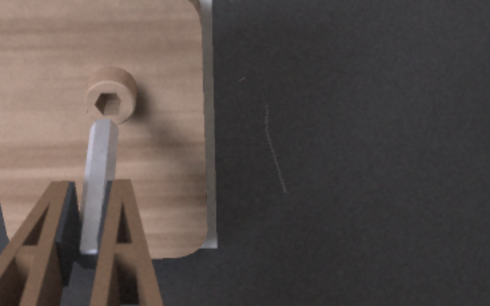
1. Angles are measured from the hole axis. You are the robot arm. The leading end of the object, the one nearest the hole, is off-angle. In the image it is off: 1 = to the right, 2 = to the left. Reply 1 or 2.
2
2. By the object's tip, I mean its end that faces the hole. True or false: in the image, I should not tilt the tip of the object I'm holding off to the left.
True
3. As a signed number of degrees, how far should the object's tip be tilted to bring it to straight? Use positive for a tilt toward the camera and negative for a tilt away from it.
-10°
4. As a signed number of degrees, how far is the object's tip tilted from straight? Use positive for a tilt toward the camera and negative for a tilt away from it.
+10°
